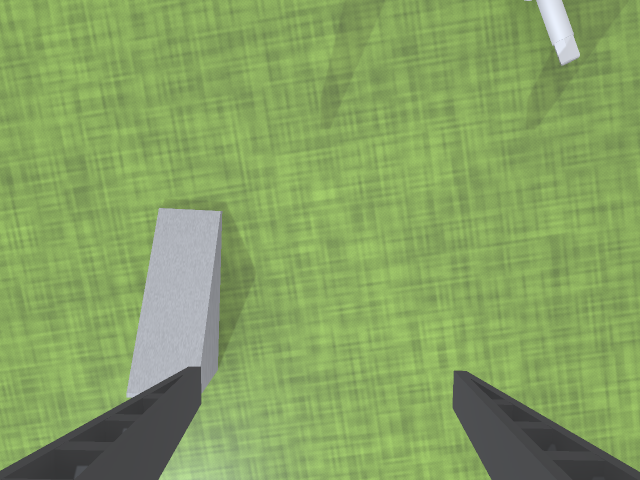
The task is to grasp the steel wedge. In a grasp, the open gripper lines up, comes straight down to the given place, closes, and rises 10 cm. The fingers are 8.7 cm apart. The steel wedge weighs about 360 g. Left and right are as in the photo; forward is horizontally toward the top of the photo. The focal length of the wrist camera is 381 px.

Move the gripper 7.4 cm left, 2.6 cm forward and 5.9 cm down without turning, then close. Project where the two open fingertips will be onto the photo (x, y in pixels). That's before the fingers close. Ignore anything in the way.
[92, 279] and [265, 281]

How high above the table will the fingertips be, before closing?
0.6 cm

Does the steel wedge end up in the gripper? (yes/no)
yes

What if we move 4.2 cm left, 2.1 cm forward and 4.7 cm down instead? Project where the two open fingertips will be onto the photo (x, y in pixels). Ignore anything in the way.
[143, 295] and [329, 297]

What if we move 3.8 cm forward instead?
[198, 277] and [456, 280]

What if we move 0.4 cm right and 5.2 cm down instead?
[245, 335] and [425, 337]

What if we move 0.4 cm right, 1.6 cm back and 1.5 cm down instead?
[224, 407] and [448, 411]

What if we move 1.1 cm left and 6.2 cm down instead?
[219, 328] and [390, 330]

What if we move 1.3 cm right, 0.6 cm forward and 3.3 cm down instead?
[255, 335] and [458, 338]

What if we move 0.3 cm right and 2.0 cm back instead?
[212, 440] and [461, 445]

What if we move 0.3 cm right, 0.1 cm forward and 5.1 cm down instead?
[242, 334] and [424, 337]
